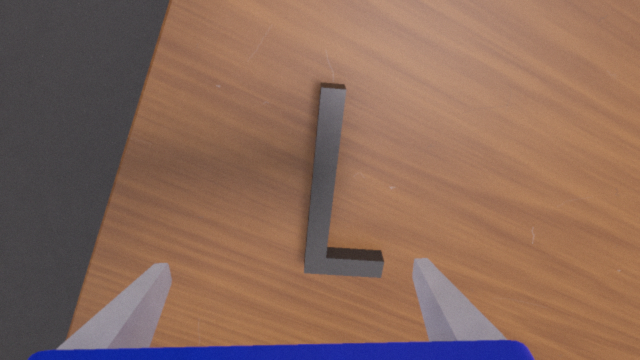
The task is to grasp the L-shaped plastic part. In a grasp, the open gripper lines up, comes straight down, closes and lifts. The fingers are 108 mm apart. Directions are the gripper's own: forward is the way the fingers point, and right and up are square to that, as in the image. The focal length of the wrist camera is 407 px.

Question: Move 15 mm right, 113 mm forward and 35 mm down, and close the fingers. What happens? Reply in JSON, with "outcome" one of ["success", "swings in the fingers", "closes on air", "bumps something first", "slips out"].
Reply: {"outcome": "success"}

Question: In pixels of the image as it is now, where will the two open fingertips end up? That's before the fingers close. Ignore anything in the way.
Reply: (247, 210) and (394, 208)
